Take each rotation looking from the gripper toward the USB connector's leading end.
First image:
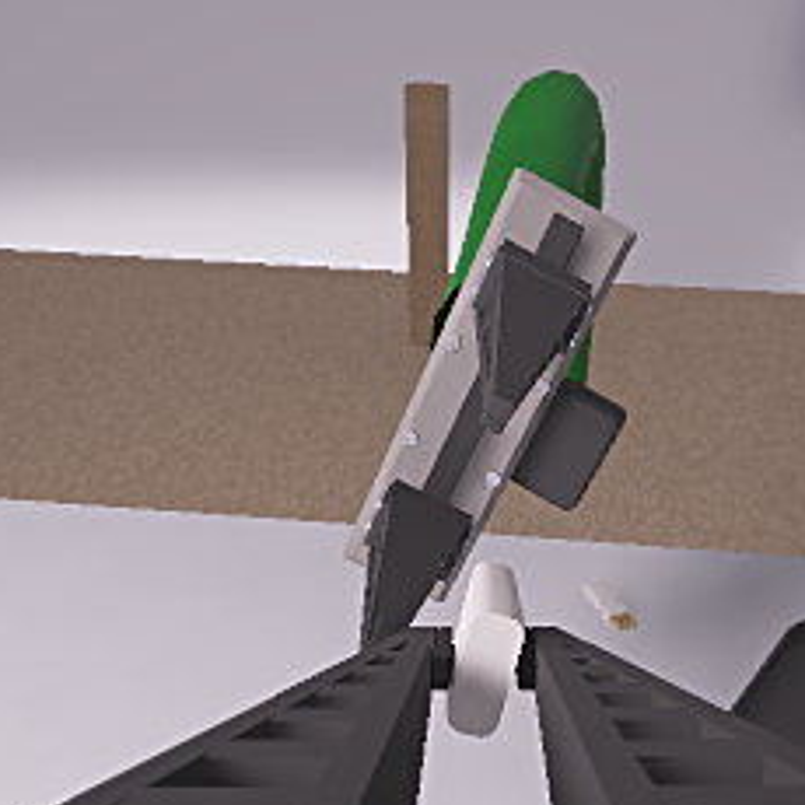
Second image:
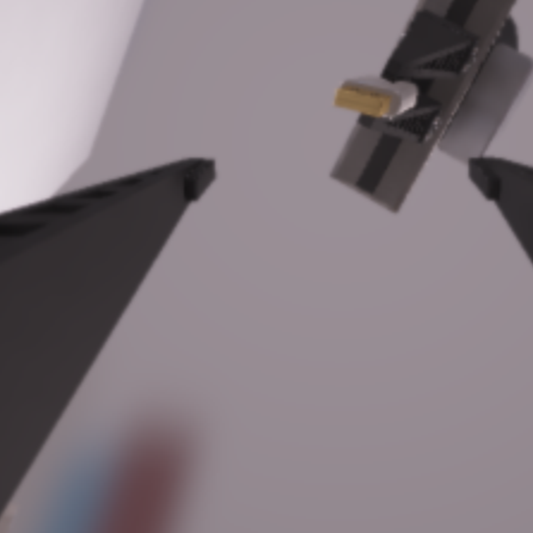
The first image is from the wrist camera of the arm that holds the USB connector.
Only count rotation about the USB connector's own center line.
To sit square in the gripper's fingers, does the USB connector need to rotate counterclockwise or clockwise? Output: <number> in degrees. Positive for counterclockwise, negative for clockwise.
15
